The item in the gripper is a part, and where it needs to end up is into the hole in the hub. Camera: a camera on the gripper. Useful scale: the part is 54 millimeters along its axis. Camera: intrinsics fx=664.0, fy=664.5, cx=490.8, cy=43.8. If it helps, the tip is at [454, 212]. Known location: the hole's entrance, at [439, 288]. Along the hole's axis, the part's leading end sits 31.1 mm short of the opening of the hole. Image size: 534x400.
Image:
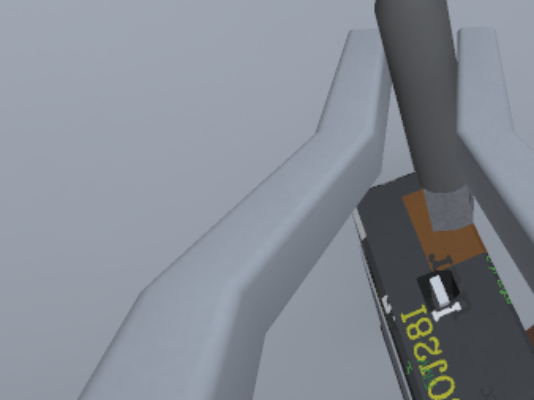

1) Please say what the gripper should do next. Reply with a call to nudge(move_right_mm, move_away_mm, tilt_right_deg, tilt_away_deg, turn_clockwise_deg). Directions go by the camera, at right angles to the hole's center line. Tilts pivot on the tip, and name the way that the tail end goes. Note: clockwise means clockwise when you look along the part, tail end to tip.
nudge(-4.5, 0.9, 4, -7, -23)
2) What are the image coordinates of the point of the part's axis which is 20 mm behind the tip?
[438, 137]
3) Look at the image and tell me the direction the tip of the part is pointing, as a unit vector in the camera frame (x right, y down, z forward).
[0.09, 0.78, 0.62]
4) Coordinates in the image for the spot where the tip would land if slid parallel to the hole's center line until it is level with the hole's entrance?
[459, 289]
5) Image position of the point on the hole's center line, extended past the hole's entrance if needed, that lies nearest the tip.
[429, 211]
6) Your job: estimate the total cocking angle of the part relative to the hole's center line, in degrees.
8
